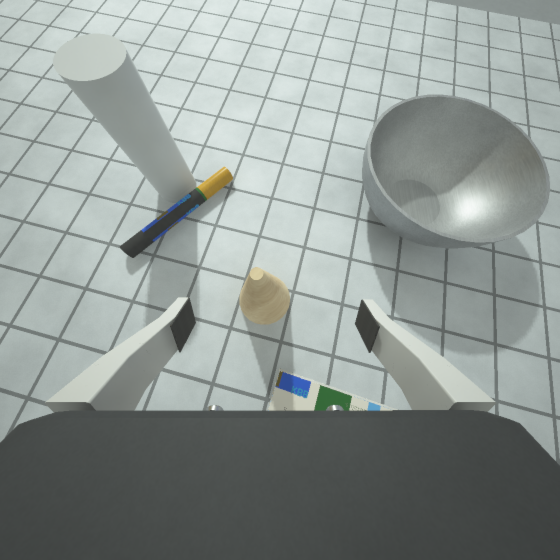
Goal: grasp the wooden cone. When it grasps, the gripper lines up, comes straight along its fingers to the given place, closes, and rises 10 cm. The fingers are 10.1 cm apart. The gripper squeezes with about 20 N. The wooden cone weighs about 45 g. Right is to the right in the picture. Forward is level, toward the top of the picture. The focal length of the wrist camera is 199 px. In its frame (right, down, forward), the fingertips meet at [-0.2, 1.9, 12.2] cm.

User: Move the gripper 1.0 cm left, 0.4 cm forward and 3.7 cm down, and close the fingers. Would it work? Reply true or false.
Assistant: false

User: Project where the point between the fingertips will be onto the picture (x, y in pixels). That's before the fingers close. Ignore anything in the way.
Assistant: [262, 311]

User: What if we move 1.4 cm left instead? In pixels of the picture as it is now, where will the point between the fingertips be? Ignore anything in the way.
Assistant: [252, 311]

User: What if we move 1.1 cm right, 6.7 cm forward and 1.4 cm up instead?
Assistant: [294, 201]
